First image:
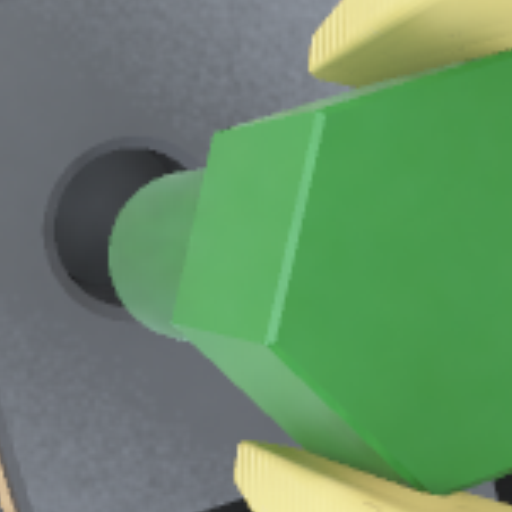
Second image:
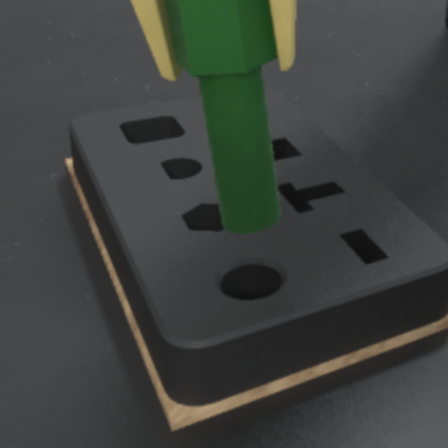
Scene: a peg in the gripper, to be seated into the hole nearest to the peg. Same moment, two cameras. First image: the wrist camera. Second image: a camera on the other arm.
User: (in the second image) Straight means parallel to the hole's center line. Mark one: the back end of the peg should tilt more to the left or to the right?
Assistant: right

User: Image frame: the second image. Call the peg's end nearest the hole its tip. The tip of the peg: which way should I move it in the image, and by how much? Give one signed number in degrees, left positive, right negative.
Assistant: 7°

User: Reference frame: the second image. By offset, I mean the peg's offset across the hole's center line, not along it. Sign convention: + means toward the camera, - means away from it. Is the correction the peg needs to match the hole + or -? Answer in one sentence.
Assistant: The correction is +.
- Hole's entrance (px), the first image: (135, 229)
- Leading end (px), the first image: (190, 255)
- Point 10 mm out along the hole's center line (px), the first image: (151, 239)
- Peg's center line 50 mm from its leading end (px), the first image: (332, 264)
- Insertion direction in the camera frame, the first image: [-0.19, -0.15, 0.97]
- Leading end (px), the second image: (251, 217)
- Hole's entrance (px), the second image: (251, 277)
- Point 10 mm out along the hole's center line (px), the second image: (251, 252)
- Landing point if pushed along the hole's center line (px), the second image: (252, 273)
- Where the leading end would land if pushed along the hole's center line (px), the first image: (152, 233)
